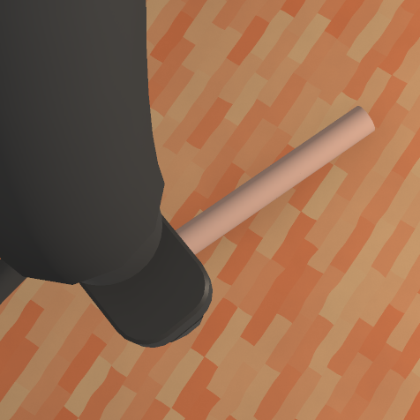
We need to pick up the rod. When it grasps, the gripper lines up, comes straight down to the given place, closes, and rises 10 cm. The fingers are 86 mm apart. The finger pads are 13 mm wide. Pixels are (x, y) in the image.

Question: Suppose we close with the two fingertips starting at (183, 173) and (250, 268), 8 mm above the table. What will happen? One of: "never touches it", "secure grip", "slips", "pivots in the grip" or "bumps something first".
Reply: secure grip
